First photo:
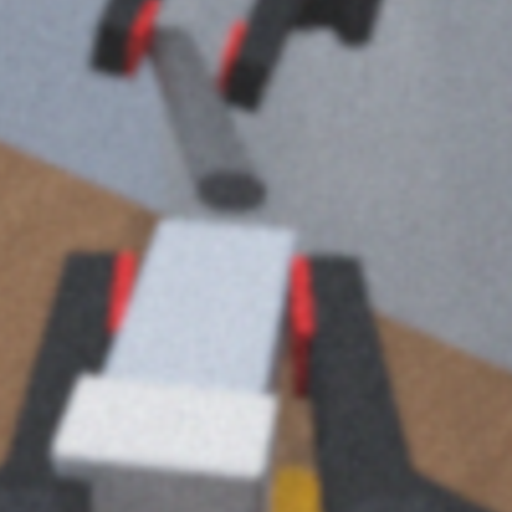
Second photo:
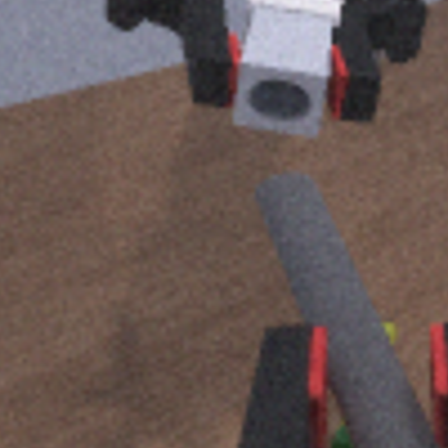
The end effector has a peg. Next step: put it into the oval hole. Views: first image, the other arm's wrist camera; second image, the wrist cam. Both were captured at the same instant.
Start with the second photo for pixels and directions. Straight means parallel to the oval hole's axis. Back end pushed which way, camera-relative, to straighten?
Toward the camera.
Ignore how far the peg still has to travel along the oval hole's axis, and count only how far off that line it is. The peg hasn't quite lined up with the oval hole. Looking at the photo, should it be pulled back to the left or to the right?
It should be pulled back to the left.
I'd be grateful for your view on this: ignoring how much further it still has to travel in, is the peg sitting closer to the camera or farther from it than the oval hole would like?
farther
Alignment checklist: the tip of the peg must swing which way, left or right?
right
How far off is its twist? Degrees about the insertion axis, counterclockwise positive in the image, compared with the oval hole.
+11
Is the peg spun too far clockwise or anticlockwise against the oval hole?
anticlockwise
